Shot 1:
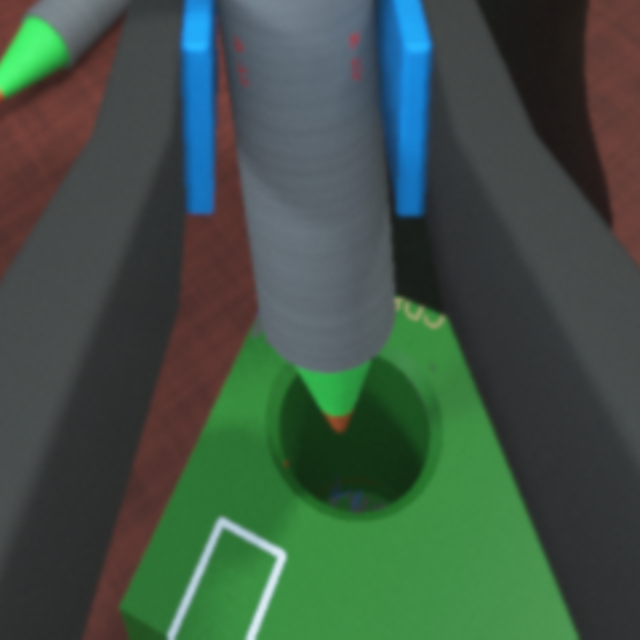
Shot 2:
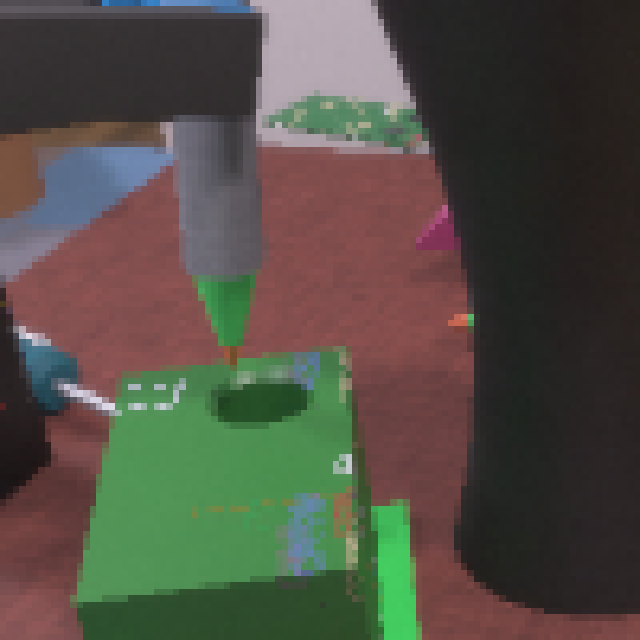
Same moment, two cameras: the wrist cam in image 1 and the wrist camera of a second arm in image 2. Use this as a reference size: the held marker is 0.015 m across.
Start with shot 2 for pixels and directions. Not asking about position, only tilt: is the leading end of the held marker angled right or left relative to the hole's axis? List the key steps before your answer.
Leading end at [232, 366]
30 mm back along its center line: [221, 214]
If it were straight, that would be at [202, 220]
The difference has a component of 19.2 px right
At about 5.58 px/mm, that's 19.2 / 5.58 = 3.4 mm
Its tail end leans asin(3.4 / 30) = 7° that way, so its leading end points left
Final answer: Left
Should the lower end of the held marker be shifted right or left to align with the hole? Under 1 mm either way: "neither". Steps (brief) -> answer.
Leading end at [232, 366], hole at [262, 396]
Gap along the axis ≈ 7.5 mm
Pushed straight in, it lands at [239, 400]
Its miss has a component of 22.3 px left
Scale that way ≈ 5.21 px/mm
Offset = 22.3 / 5.21 = 4.3 mm
Final answer: Right
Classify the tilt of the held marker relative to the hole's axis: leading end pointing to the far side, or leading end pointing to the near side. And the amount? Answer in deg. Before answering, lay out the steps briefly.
If it were straight, the held marker would be seen about 62° from end-on
It's seen about 66° from end-on
Its tail end leans 66 - 62 = 4° to the far side, so its leading end points to the near side
Final answer: Near side, 4 degrees
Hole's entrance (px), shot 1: [353, 420]
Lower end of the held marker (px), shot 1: [339, 425]
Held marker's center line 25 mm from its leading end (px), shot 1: [324, 279]
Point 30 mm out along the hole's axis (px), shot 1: [346, 284]
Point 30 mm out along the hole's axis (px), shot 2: [234, 254]
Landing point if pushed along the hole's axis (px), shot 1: [341, 455]
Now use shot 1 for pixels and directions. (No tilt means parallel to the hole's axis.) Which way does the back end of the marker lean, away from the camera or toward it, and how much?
Away from the camera, 7 degrees.
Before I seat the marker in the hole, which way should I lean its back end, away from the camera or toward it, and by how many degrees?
Toward the camera, by 7 degrees.
